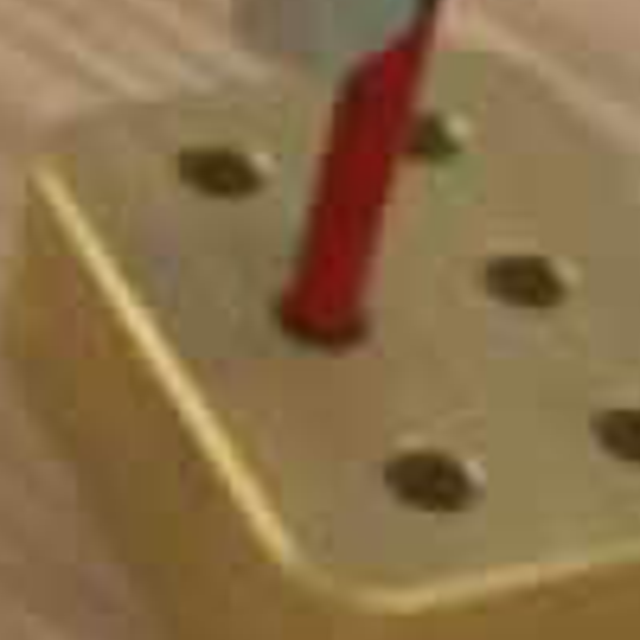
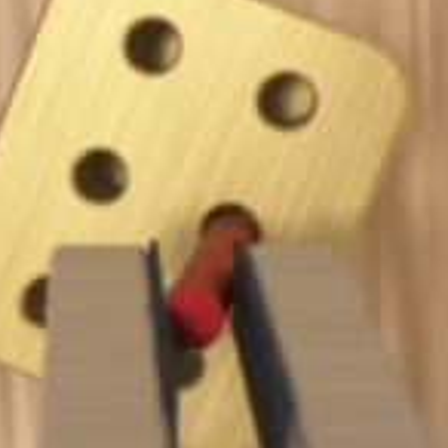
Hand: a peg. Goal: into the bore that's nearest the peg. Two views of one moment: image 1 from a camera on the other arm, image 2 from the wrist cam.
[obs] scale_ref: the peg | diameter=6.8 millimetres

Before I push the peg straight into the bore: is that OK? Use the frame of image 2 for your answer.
Yes. It's lined up and straight, so slide it straight in.
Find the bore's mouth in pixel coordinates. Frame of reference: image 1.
(322, 315)
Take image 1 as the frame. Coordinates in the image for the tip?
(320, 312)
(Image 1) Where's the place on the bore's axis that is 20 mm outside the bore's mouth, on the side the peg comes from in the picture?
(369, 136)
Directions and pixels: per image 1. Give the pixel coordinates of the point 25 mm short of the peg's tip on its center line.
(379, 85)
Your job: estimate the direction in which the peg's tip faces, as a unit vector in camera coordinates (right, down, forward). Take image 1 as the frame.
[-0.13, 0.66, 0.74]
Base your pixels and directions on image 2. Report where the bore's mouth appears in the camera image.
(229, 233)
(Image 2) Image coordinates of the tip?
(229, 236)
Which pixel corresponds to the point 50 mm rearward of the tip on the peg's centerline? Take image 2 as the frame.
(193, 313)
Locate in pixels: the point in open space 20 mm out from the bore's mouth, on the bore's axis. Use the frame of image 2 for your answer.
(218, 258)
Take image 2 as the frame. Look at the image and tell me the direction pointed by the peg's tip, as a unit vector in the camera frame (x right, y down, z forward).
[0.20, -0.03, 0.98]
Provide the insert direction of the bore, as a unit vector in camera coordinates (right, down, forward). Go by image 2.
[0.20, -0.03, 0.98]
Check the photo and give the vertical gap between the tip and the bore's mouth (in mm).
0 mm
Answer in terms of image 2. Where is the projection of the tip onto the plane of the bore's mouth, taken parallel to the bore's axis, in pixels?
(229, 235)
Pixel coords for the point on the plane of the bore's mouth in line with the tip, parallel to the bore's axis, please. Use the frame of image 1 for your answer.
(320, 313)
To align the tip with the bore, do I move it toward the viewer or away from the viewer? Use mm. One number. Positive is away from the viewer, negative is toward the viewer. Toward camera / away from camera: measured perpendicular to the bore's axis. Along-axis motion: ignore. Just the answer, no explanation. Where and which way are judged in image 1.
0
